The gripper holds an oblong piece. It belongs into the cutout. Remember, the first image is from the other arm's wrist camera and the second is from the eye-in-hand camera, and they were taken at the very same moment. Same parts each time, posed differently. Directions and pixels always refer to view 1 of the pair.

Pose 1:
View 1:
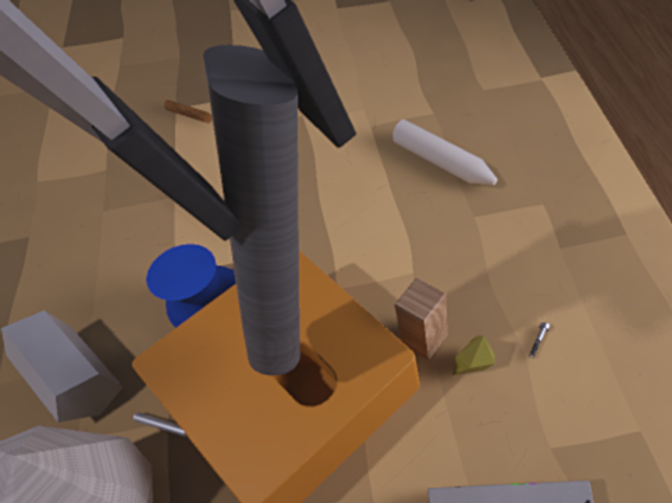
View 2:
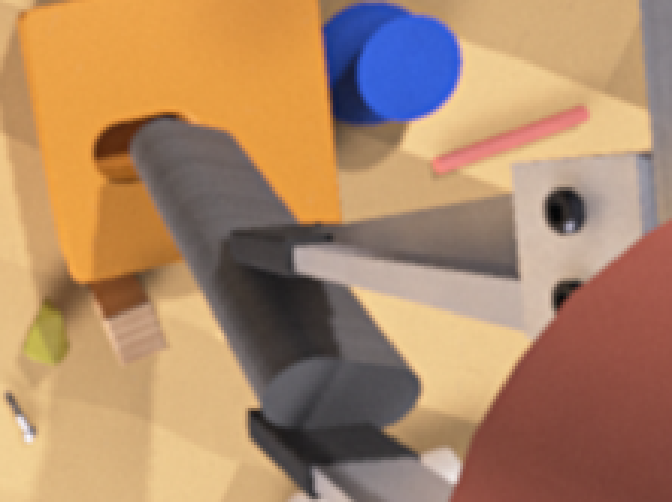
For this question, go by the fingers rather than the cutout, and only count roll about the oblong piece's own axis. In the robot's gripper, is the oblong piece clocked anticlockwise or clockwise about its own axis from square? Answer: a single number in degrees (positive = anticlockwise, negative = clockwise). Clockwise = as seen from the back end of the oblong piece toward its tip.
-17

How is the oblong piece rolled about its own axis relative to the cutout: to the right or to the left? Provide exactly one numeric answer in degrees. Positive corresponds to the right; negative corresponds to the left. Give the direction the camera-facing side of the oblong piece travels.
-25

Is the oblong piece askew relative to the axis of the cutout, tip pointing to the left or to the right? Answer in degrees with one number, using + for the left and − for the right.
13

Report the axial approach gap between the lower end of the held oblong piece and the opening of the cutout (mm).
25.0 mm

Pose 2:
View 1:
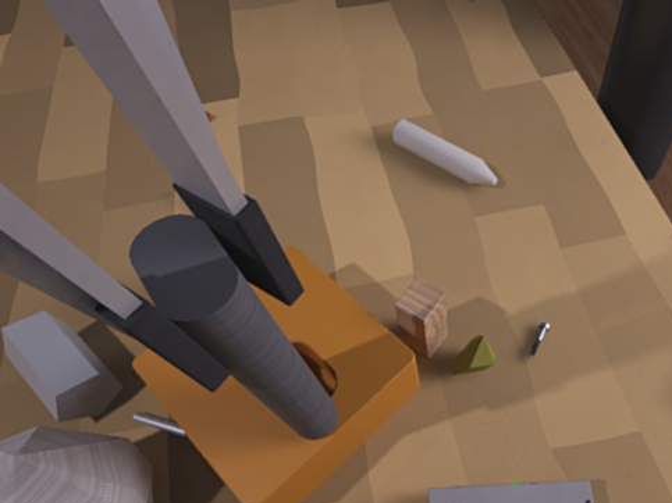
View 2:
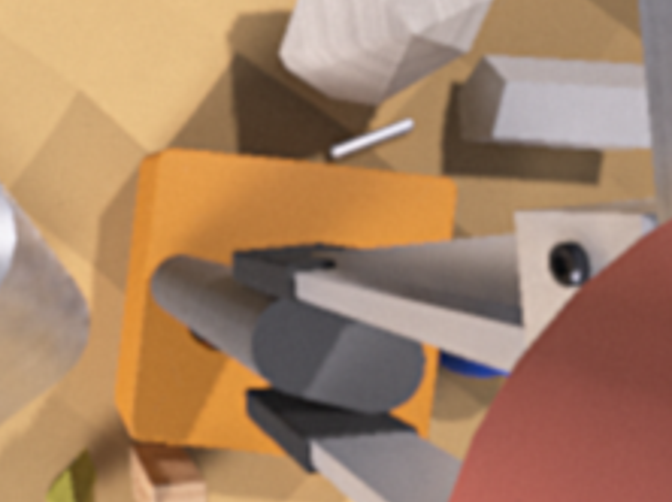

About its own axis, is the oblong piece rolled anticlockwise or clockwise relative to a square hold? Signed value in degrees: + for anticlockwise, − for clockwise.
-20

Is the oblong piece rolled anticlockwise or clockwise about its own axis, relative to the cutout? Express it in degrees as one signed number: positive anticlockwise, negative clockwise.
-8

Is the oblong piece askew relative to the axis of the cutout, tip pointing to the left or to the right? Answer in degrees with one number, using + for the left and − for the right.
-1

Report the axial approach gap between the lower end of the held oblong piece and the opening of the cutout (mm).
0.6 mm
